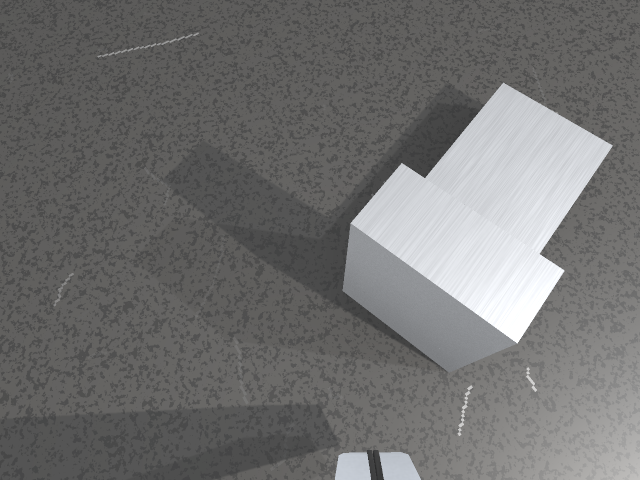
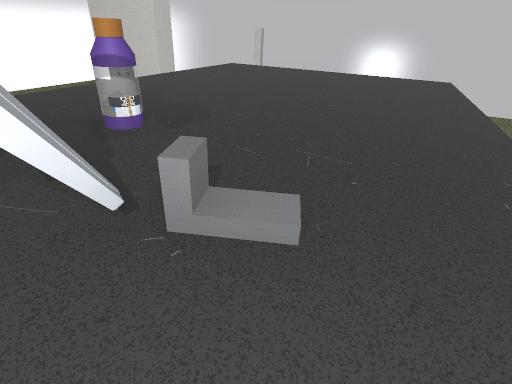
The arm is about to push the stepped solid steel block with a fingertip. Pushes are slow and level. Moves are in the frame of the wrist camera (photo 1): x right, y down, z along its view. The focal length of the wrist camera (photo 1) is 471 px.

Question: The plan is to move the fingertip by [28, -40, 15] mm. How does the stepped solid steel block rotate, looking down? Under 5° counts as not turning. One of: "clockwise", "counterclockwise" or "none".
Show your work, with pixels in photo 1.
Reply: The push goes from [372, 465] to [475, 279].
In photo 1, it goes mostly up.
The center of mass is at [465, 234].
The push's line passes right of the center of mass.
Pushing up, right of the center of mass, turns it counterclockwise.
Answer: counterclockwise

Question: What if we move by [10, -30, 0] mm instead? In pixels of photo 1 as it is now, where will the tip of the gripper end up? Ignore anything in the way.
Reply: [418, 327]

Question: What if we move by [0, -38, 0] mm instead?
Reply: [372, 294]
